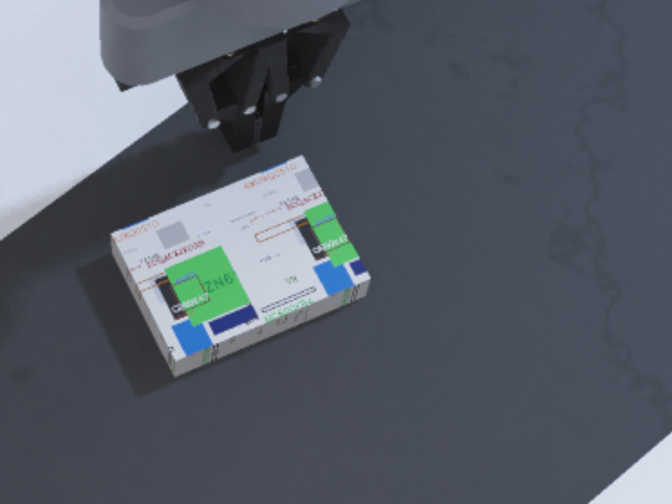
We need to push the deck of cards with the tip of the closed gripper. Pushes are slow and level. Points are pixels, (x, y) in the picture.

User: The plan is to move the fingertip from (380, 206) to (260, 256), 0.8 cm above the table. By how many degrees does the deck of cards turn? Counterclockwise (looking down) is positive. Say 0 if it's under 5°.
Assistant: 0
